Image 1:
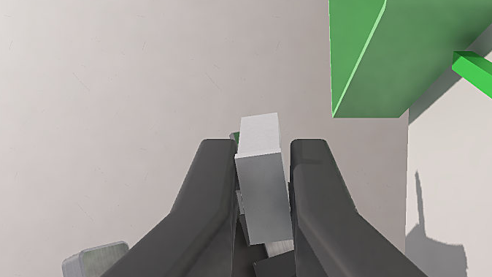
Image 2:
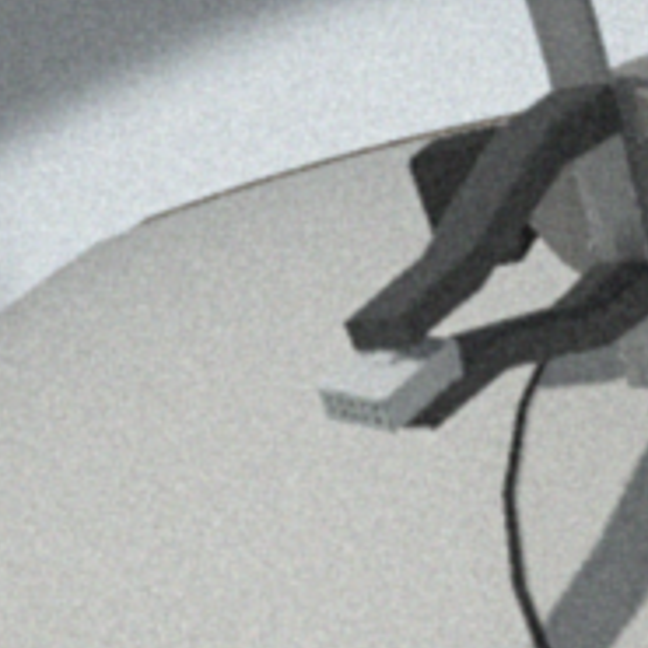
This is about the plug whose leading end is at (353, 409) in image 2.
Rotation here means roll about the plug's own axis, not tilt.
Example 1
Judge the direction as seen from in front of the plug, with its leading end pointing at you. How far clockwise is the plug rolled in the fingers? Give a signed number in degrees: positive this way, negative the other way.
8.5

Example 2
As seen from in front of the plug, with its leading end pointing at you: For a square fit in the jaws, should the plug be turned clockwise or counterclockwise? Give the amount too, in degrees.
counterclockwise, 8.5°

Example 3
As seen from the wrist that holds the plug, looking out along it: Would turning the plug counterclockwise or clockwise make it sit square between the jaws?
clockwise

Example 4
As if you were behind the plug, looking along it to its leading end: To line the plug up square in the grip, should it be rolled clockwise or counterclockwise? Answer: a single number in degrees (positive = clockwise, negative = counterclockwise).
8.5
